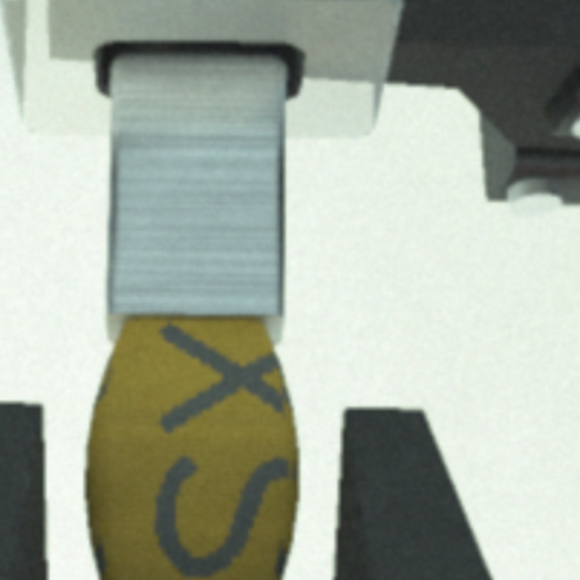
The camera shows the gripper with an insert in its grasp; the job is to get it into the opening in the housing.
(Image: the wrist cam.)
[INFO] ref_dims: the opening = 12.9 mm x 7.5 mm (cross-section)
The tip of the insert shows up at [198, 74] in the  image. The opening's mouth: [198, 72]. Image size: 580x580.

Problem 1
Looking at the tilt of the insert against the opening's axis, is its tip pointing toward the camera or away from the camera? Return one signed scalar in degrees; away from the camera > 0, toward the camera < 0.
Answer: 0
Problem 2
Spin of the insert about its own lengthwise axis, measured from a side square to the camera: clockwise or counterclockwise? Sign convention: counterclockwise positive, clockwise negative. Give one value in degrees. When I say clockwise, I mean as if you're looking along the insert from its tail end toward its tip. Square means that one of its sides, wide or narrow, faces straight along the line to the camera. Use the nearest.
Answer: 0
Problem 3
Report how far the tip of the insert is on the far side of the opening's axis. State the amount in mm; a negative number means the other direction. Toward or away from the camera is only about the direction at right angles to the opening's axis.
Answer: 0.0
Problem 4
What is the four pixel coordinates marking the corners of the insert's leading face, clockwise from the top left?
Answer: [115, 52], [282, 54], [278, 95], [118, 93]
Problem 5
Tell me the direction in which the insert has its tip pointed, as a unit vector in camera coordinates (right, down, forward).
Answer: [0.02, -0.97, 0.23]
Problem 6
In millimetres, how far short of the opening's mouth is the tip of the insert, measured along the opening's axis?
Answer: 0.2 mm
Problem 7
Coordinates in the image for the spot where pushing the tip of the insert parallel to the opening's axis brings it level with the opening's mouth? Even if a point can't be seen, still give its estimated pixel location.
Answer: [198, 72]
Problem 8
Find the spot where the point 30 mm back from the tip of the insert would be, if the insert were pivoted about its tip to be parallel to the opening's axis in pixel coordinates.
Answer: [191, 515]
